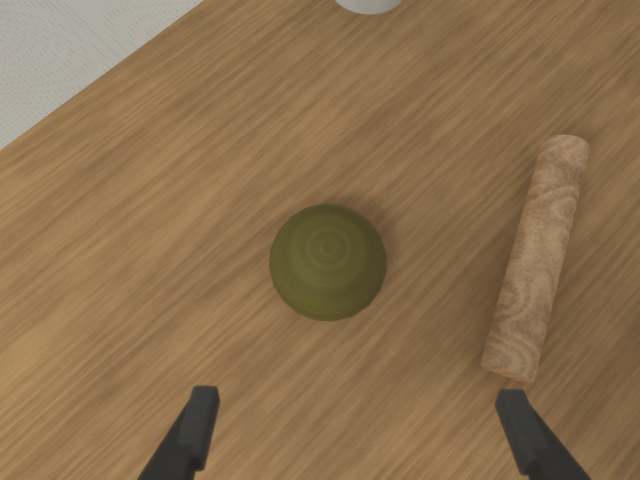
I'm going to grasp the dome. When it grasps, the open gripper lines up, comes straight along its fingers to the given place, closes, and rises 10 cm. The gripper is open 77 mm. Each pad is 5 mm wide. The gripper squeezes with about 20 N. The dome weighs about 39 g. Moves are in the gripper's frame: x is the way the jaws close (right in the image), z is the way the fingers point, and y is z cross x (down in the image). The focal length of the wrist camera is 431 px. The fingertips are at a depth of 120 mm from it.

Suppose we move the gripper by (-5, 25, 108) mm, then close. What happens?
It's held firmly, and lifts cleanly.

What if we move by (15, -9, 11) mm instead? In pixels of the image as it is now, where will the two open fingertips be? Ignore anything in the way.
(275, 342) and (544, 344)

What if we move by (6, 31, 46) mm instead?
(266, 344) and (455, 346)

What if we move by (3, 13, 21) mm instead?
(246, 363) and (476, 365)

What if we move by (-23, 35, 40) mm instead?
(194, 363) and (386, 365)

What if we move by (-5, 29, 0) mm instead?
(216, 451) and (460, 454)

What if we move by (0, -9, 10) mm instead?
(222, 343) and (492, 346)
